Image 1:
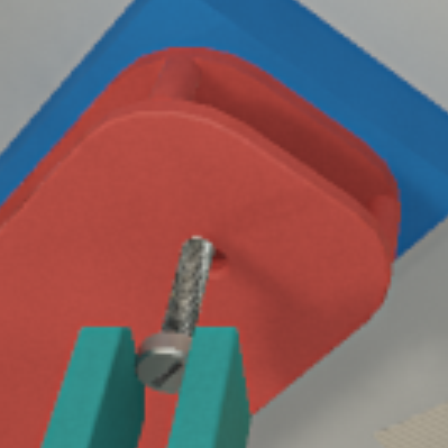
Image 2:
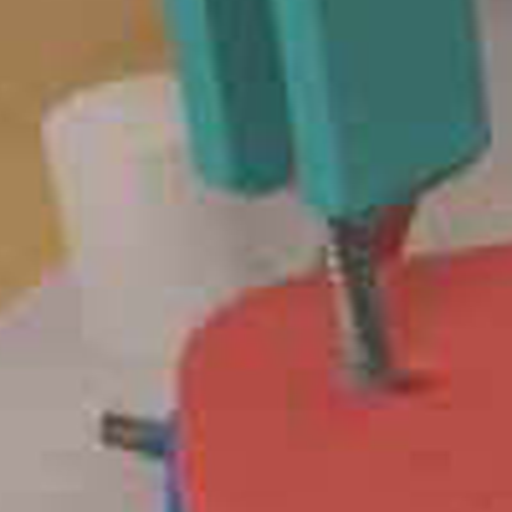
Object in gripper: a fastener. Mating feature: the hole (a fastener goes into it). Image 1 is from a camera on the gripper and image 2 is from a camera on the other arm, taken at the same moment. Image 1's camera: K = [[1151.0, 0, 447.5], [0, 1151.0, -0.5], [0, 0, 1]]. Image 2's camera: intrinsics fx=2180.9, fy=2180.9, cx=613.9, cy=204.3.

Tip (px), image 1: (198, 247)
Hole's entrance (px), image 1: (208, 263)
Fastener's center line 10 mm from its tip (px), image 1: (183, 310)
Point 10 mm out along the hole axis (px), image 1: (189, 322)
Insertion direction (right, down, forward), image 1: [0.05, -0.51, 0.86]
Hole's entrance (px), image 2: (413, 375)
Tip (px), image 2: (370, 378)
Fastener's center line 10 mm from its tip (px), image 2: (353, 266)
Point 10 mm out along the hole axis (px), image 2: (399, 269)
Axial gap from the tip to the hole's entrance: 2 mm
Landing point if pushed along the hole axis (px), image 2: (373, 403)
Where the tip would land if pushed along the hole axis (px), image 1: (203, 234)
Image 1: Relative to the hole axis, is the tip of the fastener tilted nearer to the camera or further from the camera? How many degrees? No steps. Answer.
2° nearer
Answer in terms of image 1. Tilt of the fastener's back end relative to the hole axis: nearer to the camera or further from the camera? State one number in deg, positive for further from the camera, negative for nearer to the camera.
+2
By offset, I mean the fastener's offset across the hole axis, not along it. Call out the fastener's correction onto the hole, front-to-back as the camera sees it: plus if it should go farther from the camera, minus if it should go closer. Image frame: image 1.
+5 mm
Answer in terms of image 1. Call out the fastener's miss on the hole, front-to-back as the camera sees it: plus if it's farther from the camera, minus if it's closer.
-5 mm
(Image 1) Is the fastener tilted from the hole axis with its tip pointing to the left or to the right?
Left
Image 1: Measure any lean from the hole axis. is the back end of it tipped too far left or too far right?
right
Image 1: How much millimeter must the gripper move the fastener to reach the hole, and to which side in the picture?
2 mm to the right
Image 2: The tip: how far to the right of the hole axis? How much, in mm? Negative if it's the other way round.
-4
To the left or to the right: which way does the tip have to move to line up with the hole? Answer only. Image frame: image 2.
Right
